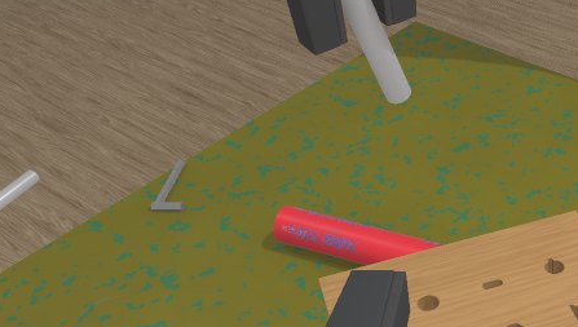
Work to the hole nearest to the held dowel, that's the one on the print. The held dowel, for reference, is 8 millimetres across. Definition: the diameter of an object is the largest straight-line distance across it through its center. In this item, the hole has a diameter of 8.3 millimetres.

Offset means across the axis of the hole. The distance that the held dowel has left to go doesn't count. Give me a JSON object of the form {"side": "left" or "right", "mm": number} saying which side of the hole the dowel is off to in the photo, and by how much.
{"side": "right", "mm": 1.2}
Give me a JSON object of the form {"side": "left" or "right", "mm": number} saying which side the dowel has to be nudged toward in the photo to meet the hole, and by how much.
{"side": "left", "mm": 1.2}
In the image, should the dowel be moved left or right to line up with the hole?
Left
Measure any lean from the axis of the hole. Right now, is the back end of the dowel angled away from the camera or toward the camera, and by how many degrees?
Toward the camera, 10 degrees
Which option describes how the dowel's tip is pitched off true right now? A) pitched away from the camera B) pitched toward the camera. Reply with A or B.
A
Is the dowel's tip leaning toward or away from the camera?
It's leaning away from the camera.
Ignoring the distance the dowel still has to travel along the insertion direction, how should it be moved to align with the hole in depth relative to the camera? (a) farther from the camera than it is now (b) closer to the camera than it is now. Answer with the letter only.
b
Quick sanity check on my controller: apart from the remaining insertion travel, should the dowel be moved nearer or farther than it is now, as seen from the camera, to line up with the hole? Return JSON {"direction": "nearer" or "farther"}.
{"direction": "nearer"}
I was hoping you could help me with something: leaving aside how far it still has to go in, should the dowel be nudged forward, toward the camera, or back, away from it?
forward
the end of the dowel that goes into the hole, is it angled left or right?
right
